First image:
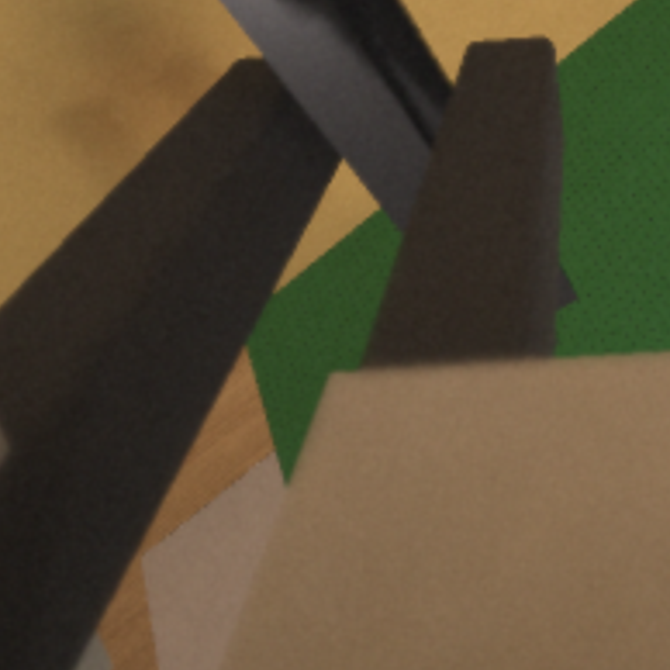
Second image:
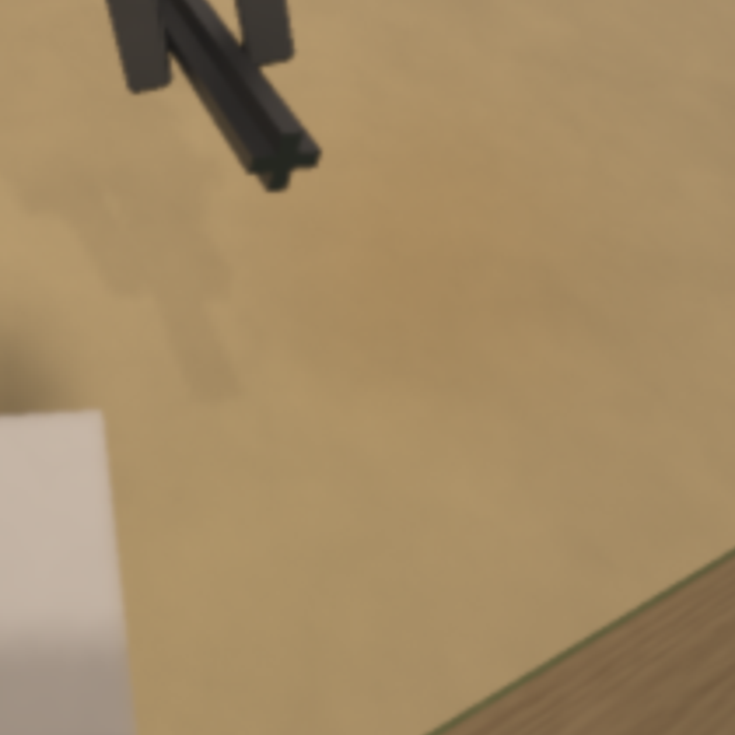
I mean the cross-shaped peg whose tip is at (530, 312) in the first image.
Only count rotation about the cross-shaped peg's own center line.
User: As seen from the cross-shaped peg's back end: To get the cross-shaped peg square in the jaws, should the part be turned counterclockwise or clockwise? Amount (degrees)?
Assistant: Clockwise, 20°
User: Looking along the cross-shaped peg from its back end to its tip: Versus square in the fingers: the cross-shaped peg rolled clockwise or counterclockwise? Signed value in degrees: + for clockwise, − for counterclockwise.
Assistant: -20
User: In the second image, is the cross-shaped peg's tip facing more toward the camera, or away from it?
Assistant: Toward
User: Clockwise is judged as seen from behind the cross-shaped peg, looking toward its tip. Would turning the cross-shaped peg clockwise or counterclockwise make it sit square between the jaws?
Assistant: Clockwise
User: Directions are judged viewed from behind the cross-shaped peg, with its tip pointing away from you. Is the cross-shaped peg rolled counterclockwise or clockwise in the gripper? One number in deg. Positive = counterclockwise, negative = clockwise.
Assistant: 20
